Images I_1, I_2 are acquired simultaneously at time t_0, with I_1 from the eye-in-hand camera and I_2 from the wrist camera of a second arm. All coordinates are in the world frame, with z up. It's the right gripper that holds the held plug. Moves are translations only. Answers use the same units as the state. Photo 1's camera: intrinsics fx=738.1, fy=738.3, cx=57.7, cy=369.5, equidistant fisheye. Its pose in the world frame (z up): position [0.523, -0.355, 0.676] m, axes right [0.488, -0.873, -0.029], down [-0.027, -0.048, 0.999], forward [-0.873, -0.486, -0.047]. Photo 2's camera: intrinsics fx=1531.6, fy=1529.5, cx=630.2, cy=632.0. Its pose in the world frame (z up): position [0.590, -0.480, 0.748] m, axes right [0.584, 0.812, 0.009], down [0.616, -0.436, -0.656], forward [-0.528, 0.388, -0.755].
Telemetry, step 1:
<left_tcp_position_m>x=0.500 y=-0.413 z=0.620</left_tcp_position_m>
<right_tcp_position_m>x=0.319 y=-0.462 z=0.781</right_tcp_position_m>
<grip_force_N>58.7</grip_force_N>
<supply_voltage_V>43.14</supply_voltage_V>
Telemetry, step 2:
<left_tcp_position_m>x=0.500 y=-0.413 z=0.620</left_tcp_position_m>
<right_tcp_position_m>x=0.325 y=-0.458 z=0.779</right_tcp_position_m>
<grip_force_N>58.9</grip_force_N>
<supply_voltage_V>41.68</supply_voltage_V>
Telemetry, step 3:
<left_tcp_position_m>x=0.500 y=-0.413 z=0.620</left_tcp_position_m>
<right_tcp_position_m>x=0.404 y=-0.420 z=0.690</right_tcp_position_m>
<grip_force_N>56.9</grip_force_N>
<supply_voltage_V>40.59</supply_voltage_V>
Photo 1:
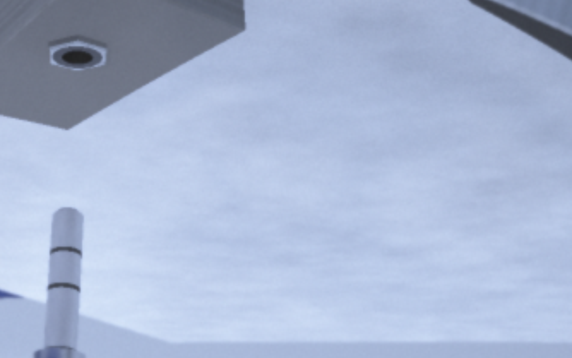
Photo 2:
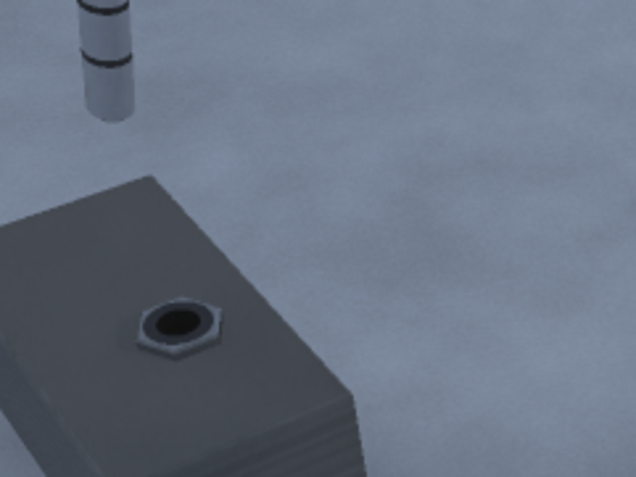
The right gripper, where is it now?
x=0.404 y=-0.420 z=0.690
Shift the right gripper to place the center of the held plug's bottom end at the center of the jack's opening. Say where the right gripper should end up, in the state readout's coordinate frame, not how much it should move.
x=0.407 y=-0.419 z=0.657
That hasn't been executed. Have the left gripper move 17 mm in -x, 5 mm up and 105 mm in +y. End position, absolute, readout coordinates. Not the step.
x=0.483 y=-0.308 z=0.625
